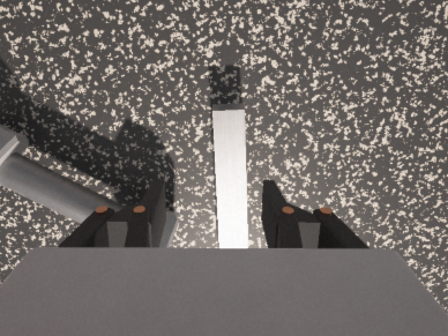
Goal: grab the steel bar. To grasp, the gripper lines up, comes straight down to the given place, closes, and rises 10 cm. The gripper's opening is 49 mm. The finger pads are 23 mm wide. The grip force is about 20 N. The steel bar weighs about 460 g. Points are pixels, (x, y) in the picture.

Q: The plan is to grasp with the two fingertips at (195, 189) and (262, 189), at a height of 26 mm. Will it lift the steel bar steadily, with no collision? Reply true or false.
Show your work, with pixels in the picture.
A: Way in: clear.
Between the pads: nothing. They close 7 mm short of it.
Answer: false
